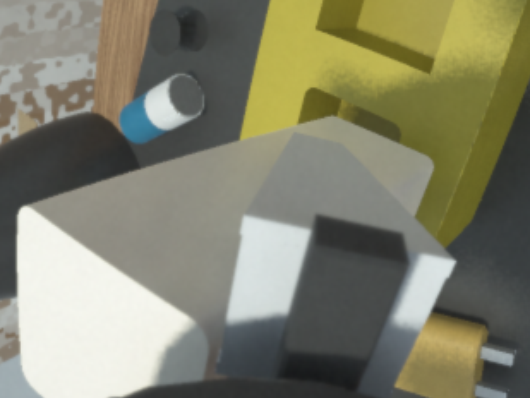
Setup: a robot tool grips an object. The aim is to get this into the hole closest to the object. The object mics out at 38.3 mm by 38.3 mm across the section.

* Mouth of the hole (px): (338, 156)
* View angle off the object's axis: 25°
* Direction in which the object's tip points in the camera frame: [0.39, -0.27, 0.88]
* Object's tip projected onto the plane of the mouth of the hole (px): (380, 180)
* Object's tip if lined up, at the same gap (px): (317, 164)
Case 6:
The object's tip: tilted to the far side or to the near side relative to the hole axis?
Far side
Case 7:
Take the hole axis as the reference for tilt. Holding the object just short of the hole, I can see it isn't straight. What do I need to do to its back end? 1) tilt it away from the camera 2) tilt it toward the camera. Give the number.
1
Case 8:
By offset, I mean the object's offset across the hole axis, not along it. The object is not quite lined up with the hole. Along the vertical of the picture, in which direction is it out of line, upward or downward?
Downward
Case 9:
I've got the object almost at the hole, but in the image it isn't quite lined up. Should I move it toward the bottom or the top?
top
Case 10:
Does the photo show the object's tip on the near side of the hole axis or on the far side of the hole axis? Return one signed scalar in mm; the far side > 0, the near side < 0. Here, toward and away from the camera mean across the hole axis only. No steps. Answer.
-11.3
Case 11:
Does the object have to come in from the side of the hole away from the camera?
No
